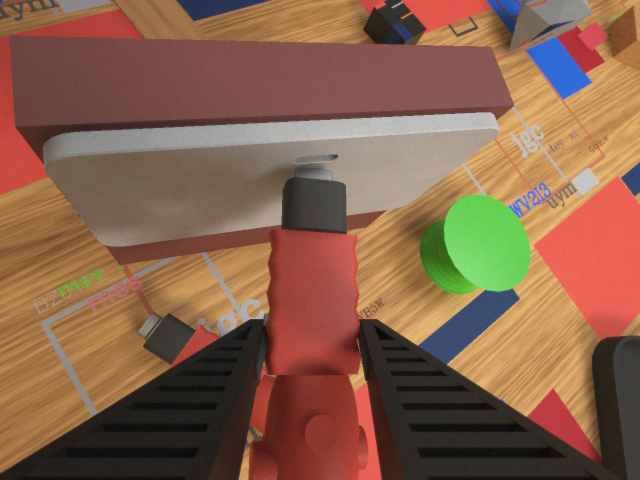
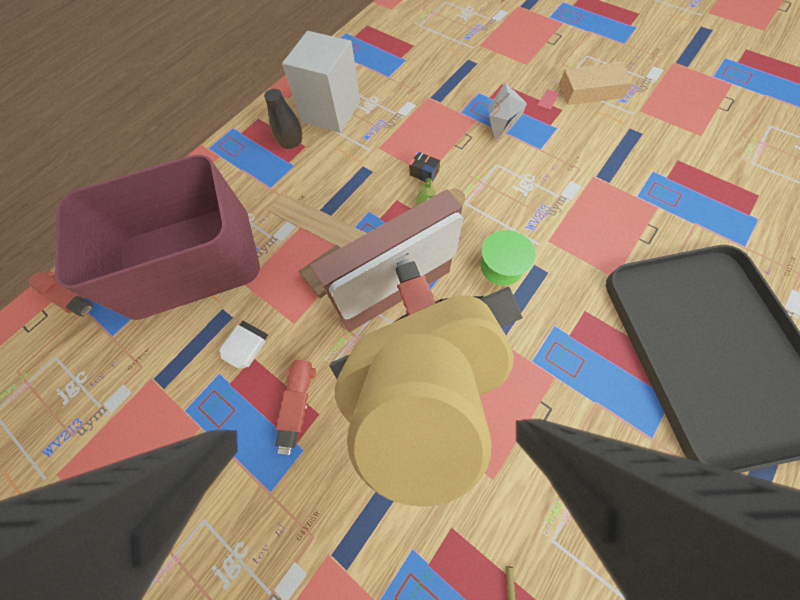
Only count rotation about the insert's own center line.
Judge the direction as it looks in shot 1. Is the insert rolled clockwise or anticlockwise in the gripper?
Clockwise

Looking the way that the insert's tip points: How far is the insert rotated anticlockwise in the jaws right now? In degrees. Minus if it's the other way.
-14
